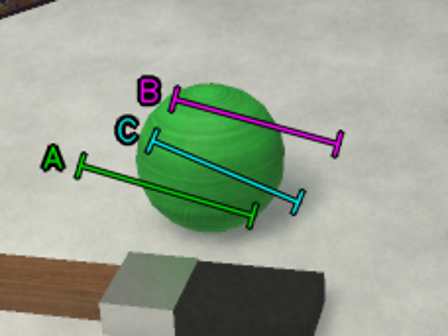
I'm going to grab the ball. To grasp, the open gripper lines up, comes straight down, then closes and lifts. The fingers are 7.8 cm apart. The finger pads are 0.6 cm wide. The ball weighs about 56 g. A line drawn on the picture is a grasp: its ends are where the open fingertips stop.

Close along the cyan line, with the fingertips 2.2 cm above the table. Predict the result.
It's held firmly, and lifts cleanly.
